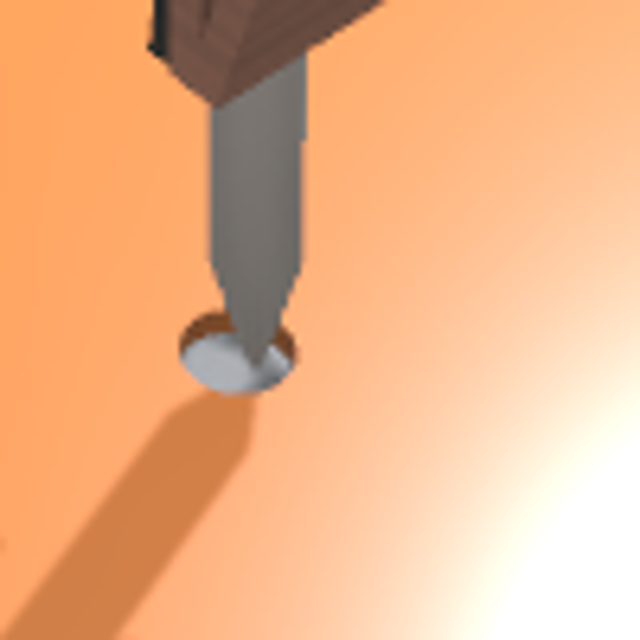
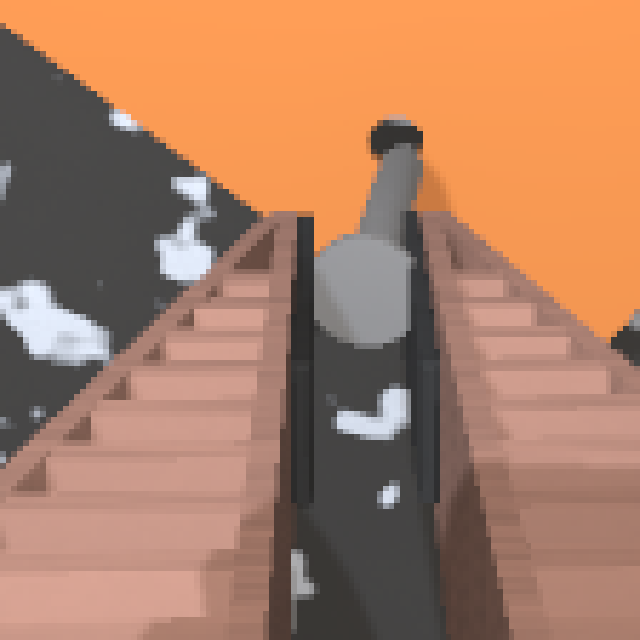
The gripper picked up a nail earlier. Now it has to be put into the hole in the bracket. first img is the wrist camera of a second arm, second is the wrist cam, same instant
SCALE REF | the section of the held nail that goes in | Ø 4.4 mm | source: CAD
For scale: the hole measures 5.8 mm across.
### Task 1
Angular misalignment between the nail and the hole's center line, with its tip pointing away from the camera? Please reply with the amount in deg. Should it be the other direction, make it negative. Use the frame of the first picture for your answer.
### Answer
-4
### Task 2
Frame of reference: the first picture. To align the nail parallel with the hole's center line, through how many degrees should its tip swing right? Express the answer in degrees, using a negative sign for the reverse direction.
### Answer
-4
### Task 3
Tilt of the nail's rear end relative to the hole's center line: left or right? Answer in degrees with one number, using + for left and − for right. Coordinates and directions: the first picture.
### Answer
+4
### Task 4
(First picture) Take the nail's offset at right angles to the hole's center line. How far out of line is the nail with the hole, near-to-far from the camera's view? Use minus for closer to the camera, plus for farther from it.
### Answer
-1.0 mm
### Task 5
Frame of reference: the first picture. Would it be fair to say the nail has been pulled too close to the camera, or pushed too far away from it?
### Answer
pulled
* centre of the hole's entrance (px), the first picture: (237, 351)
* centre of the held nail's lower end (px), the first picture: (255, 364)
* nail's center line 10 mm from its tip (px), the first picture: (256, 203)
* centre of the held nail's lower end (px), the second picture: (408, 144)
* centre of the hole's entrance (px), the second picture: (395, 142)
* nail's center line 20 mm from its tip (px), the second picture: (386, 219)
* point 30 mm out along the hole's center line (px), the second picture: (392, 263)
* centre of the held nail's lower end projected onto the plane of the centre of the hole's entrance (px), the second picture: (408, 144)
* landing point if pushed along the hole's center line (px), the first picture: (255, 367)
